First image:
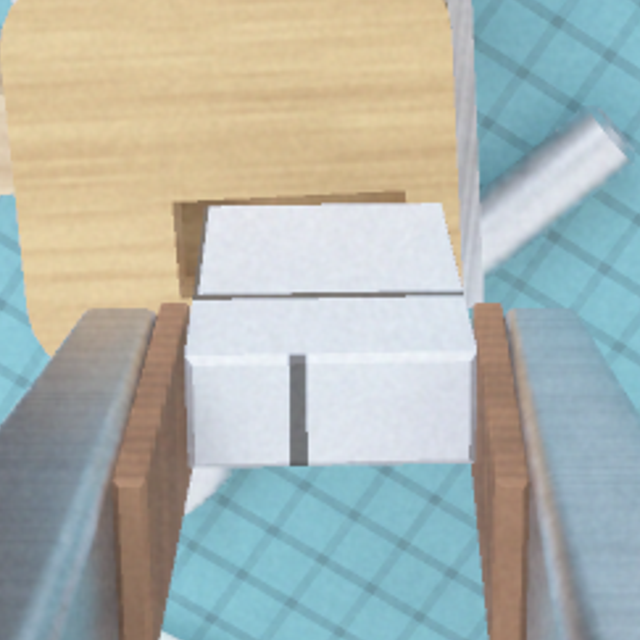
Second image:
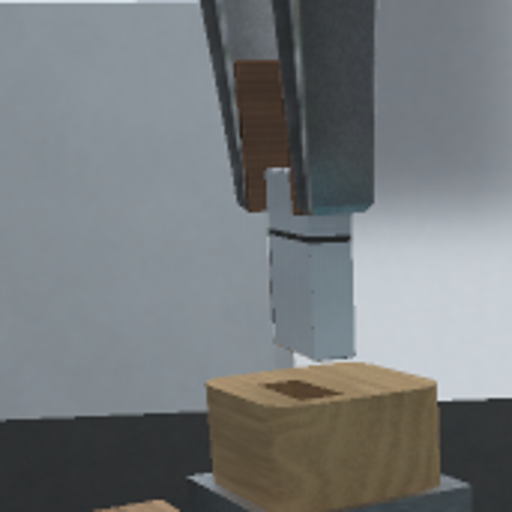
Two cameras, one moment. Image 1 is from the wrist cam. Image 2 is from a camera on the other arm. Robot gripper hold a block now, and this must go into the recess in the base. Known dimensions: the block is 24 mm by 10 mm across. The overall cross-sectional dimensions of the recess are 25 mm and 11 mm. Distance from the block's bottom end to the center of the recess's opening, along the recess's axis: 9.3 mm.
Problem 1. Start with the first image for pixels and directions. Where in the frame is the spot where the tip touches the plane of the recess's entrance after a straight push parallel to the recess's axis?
(325, 221)

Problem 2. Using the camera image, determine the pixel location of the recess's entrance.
(291, 245)

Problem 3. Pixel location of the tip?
(323, 249)

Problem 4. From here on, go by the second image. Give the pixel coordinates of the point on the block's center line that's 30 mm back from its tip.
(308, 221)

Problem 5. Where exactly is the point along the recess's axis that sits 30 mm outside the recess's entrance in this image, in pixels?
(291, 262)

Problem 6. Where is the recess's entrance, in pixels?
(299, 389)

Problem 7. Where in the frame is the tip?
(314, 351)

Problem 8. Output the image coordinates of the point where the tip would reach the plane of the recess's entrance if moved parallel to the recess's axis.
(316, 390)

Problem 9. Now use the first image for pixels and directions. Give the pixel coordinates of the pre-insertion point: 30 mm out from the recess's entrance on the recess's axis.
(278, 349)

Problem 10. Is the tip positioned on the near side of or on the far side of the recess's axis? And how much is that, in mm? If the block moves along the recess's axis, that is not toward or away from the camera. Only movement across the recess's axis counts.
Near side, 3 mm

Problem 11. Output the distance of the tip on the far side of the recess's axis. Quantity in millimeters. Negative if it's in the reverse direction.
-3

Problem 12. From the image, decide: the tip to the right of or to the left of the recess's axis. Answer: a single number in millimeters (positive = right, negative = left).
3

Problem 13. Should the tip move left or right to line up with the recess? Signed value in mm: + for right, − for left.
-3

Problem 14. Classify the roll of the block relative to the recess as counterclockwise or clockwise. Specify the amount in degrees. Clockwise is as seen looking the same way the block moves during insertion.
Clockwise, 3°

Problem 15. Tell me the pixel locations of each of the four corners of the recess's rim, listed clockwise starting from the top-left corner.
(171, 202), (405, 190), (410, 287), (180, 298)

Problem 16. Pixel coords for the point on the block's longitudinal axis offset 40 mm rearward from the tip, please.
(331, 406)

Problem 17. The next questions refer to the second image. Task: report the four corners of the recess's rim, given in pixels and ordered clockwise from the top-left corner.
(256, 385), (297, 379), (345, 394), (301, 400)

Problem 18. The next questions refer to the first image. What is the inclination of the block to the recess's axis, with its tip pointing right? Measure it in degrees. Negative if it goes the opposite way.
-3

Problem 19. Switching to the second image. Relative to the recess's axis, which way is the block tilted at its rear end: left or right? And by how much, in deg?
Right, 1°

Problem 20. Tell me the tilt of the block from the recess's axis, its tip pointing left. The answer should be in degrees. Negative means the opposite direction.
1
